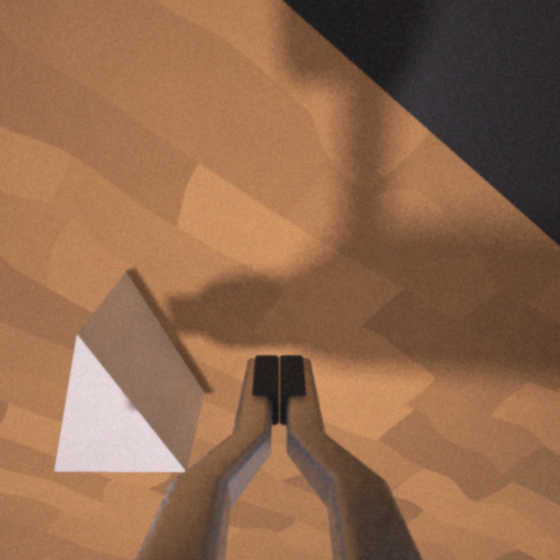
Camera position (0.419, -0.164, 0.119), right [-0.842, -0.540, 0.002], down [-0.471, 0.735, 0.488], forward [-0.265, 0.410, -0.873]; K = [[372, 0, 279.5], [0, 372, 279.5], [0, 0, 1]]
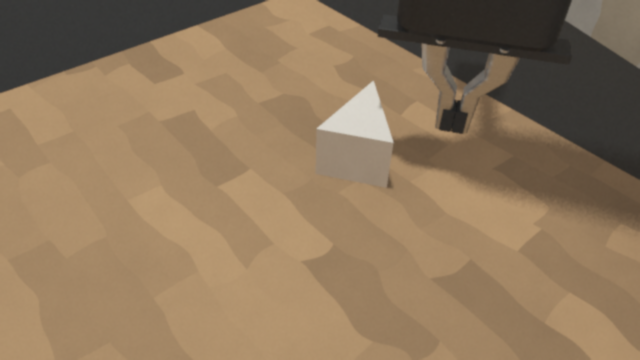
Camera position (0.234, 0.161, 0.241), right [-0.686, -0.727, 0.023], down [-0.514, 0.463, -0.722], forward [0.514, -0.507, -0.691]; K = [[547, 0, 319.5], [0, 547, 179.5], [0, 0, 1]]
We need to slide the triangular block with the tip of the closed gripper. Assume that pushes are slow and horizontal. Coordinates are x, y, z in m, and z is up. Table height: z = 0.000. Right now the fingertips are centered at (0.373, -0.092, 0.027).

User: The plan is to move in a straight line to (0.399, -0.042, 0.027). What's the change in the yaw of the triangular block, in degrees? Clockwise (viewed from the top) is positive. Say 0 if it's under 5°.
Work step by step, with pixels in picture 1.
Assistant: The push goes from (279, 370) to (142, 428).
In picture 1, it goes mostly left.
The center of mass is at (128, 391). Projected to the push's height, it's at (119, 409).
The push's line passes below the center of mass.
Pushing left, below the center of mass, turns it clockwise.
Answer: 35

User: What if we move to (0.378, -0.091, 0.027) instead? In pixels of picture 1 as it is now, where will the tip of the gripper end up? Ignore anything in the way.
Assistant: (264, 365)

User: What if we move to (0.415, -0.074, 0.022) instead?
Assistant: (140, 340)

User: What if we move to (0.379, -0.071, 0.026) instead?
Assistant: (231, 400)

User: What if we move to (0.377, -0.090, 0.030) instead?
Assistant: (264, 375)

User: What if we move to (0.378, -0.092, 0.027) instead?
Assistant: (266, 364)

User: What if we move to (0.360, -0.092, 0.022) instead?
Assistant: (308, 376)
